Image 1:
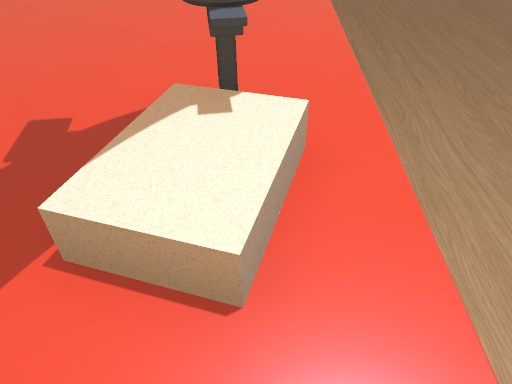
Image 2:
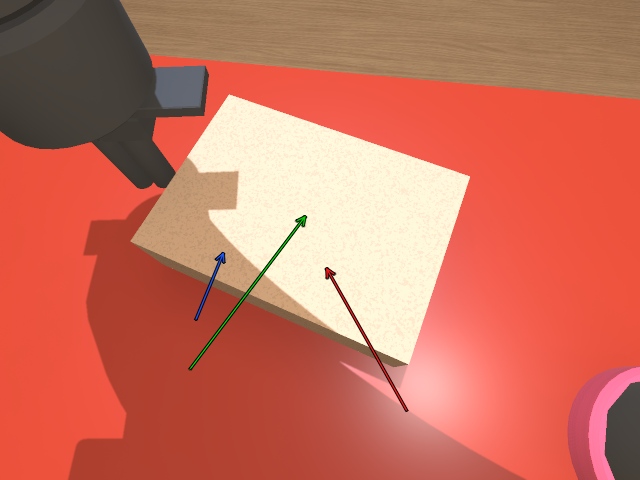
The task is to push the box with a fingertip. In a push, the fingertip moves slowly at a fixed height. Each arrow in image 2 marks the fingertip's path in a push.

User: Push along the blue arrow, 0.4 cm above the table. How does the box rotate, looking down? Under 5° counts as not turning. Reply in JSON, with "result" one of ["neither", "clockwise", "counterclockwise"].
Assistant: {"result": "clockwise"}
